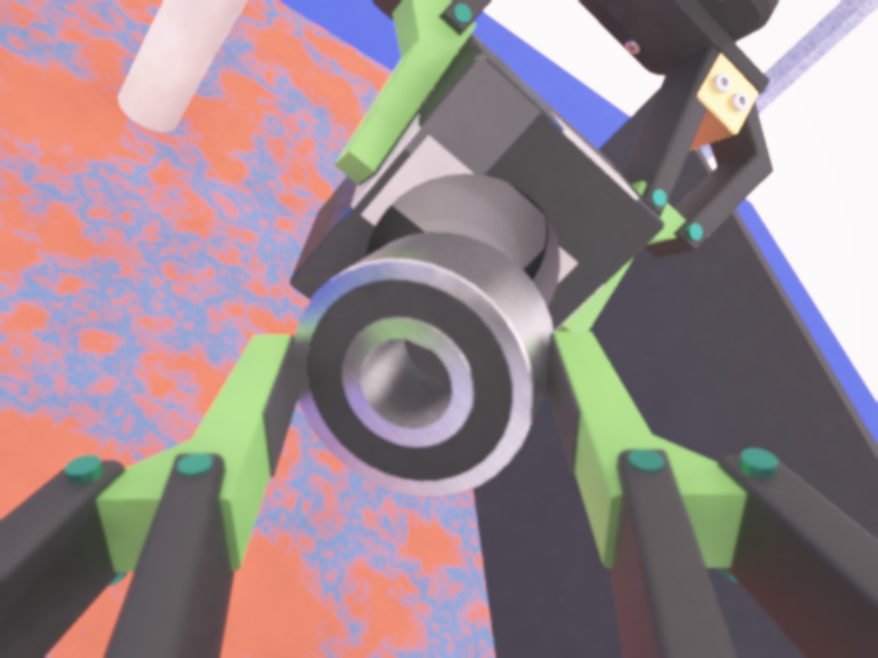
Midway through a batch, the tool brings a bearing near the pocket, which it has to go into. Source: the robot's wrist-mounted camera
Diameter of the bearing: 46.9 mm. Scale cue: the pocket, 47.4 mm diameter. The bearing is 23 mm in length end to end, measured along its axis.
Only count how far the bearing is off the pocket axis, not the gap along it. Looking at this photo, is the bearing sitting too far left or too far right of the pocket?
It's sitting too far left.
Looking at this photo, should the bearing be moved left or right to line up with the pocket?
It should be moved right.
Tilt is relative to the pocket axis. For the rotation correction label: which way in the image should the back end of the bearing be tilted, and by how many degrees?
Right, 17.7°
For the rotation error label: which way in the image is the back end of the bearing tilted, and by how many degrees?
Left, 17.7°
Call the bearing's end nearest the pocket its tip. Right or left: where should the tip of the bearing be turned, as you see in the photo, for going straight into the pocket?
left
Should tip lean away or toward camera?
toward
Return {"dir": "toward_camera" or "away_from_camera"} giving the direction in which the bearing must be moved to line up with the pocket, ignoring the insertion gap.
{"dir": "toward_camera"}
